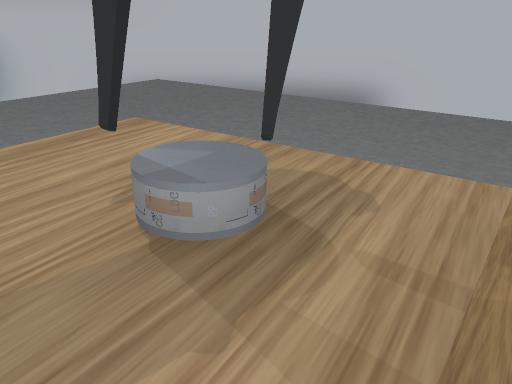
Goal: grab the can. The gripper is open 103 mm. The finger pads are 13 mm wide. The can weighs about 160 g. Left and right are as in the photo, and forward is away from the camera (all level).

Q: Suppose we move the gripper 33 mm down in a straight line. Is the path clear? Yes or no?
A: No
